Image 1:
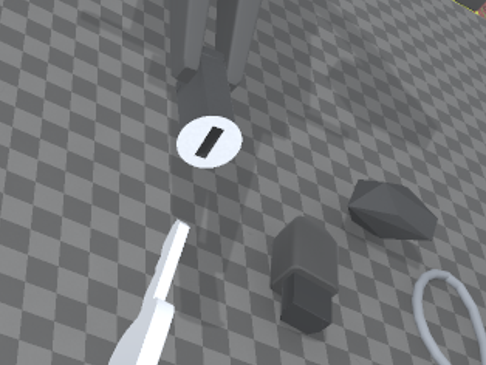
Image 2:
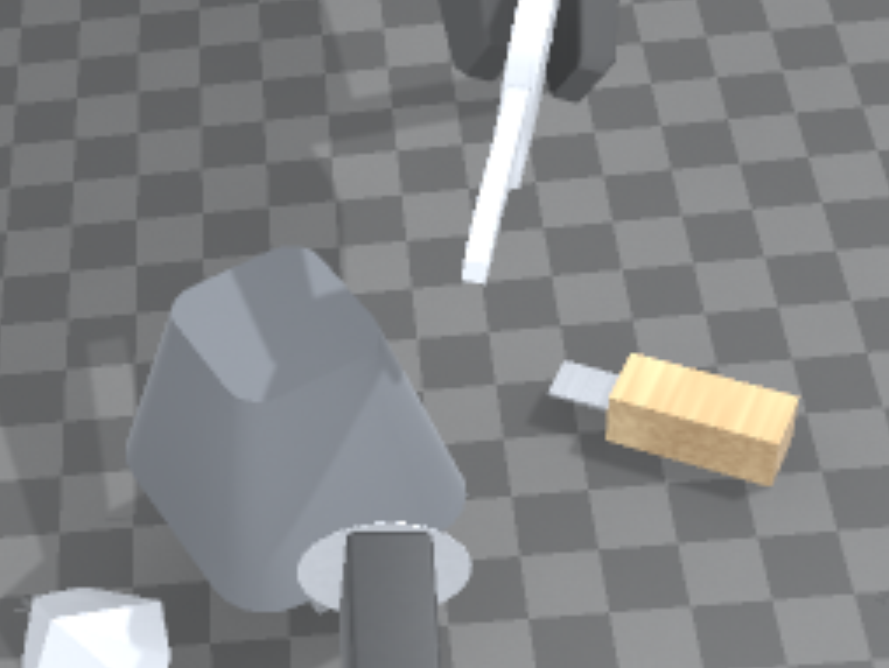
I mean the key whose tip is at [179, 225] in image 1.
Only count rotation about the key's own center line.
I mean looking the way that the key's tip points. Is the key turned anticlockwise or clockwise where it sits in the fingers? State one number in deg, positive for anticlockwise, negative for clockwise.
-19
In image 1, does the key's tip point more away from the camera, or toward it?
Away
